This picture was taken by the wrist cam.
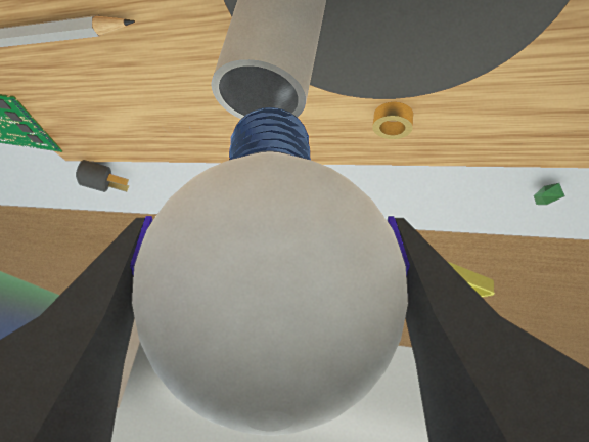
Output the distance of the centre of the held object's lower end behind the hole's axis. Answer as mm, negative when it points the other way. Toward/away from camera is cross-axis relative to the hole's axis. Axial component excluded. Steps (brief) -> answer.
Leading end at [269, 140], hole at [258, 95]
Gap along the axis ≈ 13.1 mm
Pushed straight in, it lands at [277, 108]
Its miss has a component of 8.1 px away from the viewer
Scale that way ≈ 1.86 px/mm
Offset = 8.1 / 1.86 = 4.4 mm
So: +4.4

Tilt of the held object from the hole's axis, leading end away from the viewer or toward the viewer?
Away

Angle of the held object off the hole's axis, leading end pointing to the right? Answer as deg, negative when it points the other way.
-6

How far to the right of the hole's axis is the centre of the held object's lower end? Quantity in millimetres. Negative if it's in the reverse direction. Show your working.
Leading end at [269, 140], hole at [258, 95]
Gap along the axis ≈ 13.1 mm
Pushed straight in, it lands at [277, 108]
Its miss has a component of 21.5 px to the right
Scale that way ≈ 2.96 px/mm
Offset = 21.5 / 2.96 = 7.3 mm
So: +7.3

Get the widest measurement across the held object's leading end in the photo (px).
71

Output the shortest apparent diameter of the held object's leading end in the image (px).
60

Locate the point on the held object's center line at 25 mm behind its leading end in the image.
[269, 187]

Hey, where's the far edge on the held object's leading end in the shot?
[264, 168]

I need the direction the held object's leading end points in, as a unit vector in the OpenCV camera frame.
[0.00, -0.66, 0.75]
